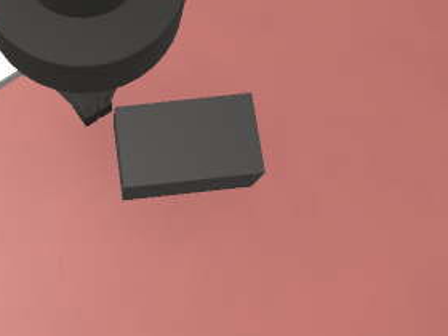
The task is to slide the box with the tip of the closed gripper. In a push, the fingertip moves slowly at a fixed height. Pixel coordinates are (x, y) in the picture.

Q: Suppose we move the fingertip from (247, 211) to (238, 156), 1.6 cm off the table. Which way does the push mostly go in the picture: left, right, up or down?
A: up

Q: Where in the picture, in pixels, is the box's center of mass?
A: (185, 148)

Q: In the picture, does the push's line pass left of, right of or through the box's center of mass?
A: Right of it

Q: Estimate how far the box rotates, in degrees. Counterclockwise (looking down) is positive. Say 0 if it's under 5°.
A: 26
